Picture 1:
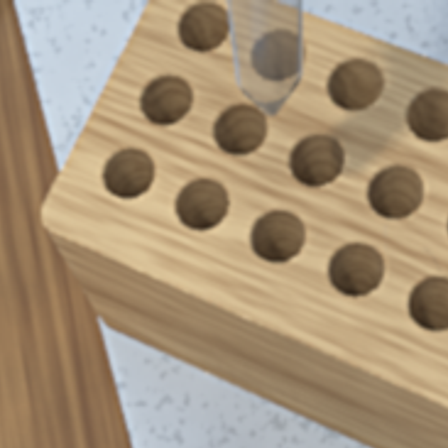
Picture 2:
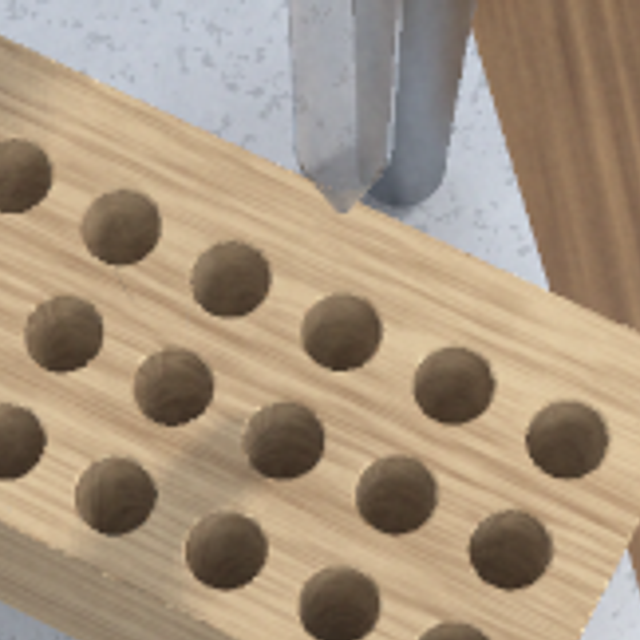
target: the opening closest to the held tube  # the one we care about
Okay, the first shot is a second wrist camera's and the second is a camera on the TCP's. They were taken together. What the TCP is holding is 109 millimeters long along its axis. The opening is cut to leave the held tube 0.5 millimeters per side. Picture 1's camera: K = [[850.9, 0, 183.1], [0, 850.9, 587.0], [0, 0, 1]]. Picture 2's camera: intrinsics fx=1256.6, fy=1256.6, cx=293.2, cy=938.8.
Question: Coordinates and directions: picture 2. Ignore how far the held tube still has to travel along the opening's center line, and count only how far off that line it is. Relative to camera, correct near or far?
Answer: Far
